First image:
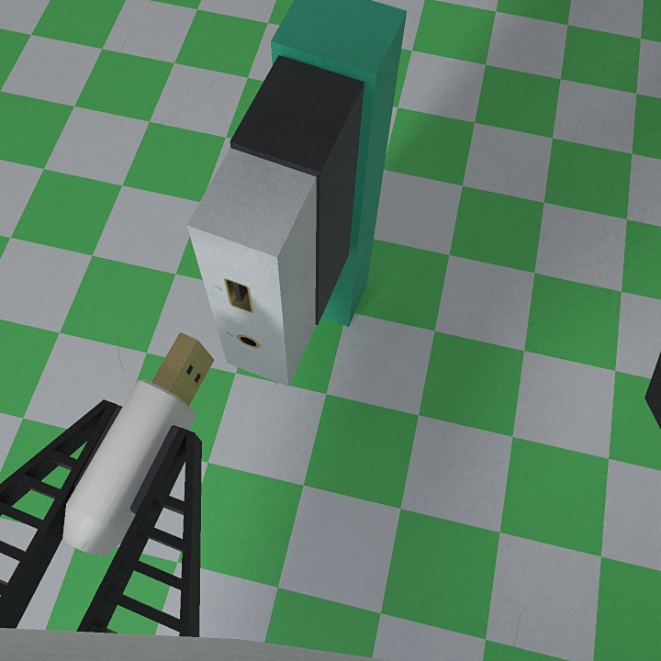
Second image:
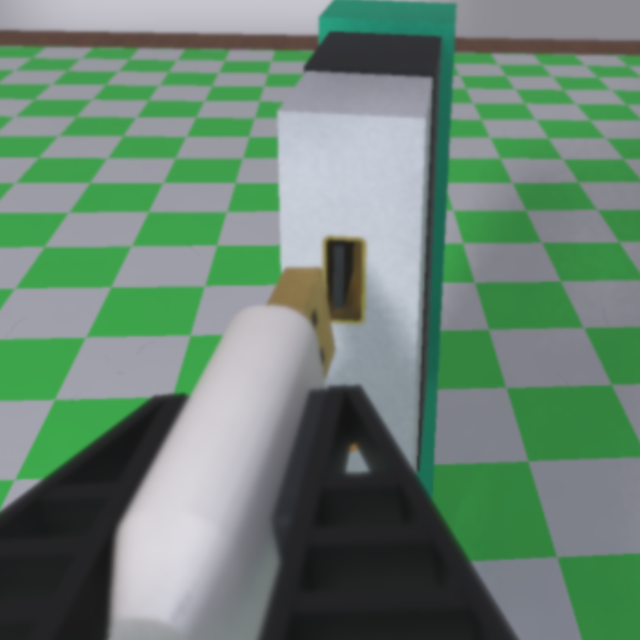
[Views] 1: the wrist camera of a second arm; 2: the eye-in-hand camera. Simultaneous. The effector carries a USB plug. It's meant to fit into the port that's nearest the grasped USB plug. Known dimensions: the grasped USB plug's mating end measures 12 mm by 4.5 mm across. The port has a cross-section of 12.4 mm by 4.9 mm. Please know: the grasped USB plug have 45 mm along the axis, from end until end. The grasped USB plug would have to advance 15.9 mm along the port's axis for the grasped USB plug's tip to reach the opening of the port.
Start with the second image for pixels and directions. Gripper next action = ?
Tilt the USB plug's rear end 2° right and 6° toward the camera, pivoting on its tip. Roll it 7° clockwise, as seen from its rear end. Move the USB plug 3.0 mm right and 4.1 mm away from the camera. Then slide it straight in.
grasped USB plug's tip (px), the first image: [197, 346]
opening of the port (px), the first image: [239, 296]
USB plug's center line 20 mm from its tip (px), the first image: [149, 432]
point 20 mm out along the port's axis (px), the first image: [200, 374]
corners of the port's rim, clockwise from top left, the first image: [226, 279], [247, 286], [251, 312], [232, 304]
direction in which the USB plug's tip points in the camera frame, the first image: [0.43, -0.85, 0.29]
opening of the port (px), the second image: [344, 280]
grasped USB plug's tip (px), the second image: [310, 308]
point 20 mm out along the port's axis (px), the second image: [320, 363]
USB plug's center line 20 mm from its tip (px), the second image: [261, 429]
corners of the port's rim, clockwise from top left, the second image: [326, 238], [362, 240], [361, 321], [326, 319]
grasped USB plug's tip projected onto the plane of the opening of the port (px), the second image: [331, 249]
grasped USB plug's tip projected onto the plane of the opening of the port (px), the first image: [229, 283]
